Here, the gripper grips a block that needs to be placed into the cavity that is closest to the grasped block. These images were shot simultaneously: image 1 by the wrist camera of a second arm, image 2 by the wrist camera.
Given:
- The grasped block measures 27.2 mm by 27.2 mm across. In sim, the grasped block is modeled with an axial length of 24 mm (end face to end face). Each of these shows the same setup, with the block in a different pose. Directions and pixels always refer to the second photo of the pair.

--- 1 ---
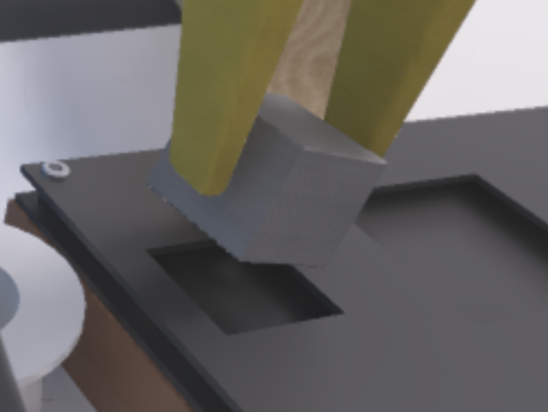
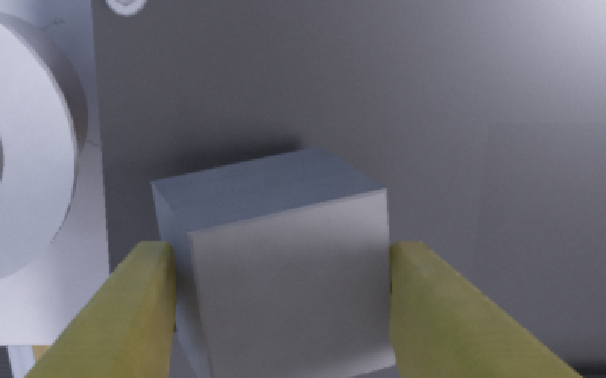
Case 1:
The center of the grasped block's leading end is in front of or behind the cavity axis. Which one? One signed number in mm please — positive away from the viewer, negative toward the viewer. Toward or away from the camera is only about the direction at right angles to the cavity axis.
-6.5

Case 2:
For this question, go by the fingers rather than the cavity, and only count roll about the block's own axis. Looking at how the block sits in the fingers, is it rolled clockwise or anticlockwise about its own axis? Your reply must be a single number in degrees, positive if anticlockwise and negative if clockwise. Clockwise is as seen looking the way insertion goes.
7

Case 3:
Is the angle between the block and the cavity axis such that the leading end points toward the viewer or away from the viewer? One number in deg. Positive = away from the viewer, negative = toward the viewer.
1

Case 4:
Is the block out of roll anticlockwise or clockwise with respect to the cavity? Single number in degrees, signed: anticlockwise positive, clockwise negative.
7

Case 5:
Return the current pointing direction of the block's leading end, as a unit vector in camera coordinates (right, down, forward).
[-0.29, -0.36, 0.89]

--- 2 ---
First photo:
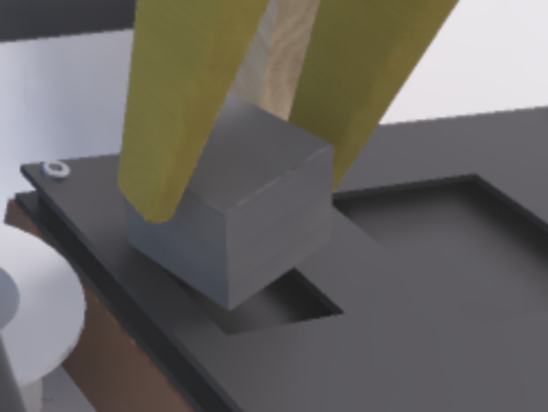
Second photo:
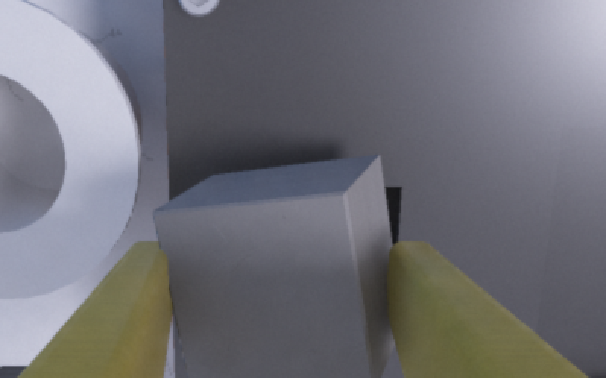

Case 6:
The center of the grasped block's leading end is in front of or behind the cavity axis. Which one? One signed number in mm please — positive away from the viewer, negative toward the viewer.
-5.6

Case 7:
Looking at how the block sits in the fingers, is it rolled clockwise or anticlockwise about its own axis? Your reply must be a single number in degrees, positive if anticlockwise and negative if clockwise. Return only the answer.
11

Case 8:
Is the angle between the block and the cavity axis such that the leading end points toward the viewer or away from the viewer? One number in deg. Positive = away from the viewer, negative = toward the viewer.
5

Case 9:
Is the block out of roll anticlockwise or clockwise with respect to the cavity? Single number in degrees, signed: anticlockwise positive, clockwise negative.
11

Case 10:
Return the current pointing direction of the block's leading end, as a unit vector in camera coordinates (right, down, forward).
[0.32, -0.31, 0.90]

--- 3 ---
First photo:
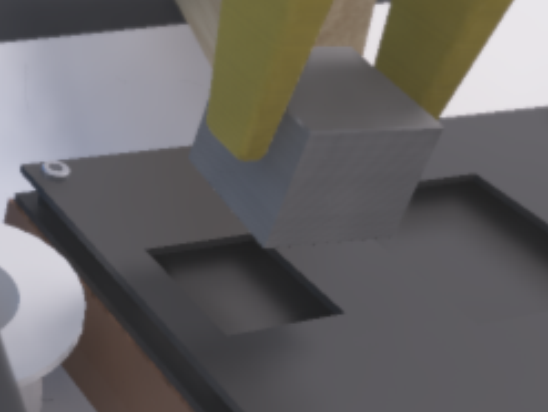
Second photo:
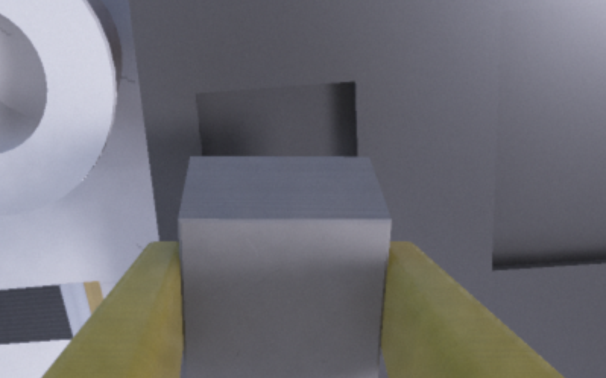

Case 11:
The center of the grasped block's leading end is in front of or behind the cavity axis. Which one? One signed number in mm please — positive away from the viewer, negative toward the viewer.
5.2

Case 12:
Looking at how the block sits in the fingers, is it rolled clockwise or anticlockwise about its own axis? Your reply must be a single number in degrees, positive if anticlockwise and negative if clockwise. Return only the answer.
0

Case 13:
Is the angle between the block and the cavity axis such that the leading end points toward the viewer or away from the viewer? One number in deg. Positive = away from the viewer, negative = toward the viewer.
-4

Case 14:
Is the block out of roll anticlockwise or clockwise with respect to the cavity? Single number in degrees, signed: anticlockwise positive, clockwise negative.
-5

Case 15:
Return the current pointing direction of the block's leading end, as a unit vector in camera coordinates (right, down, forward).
[0.01, -0.45, 0.89]
